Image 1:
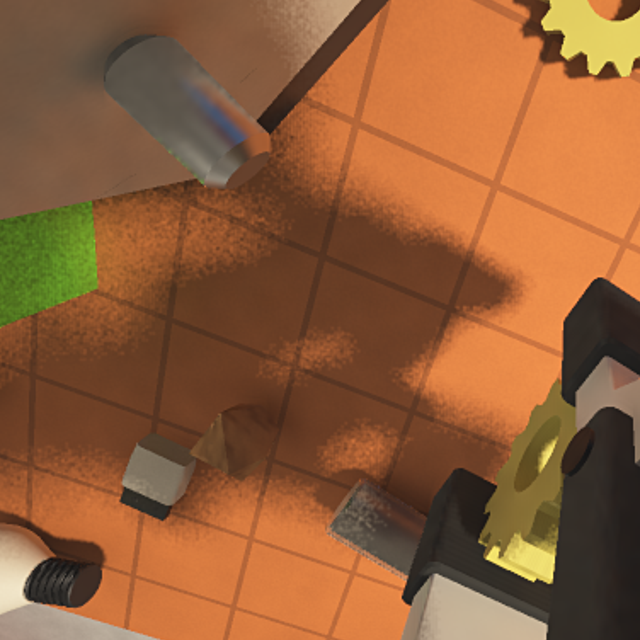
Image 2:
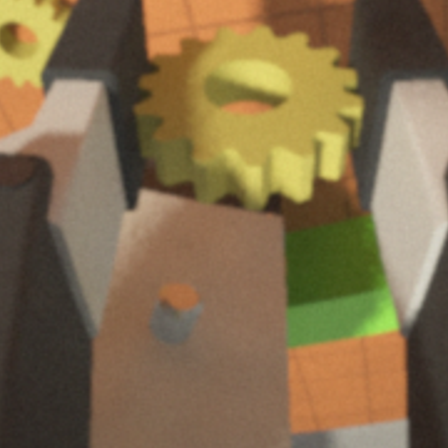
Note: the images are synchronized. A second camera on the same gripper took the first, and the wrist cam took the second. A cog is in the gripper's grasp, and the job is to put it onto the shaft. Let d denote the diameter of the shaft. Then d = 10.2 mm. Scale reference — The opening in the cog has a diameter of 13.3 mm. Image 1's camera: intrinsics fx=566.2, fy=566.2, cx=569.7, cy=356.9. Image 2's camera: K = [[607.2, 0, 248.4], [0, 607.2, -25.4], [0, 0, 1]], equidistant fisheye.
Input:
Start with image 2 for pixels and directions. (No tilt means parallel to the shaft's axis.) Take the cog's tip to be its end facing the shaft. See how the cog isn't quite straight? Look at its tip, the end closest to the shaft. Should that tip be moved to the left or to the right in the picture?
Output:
Left
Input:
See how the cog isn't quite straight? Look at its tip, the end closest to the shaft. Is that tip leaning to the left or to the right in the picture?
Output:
Right
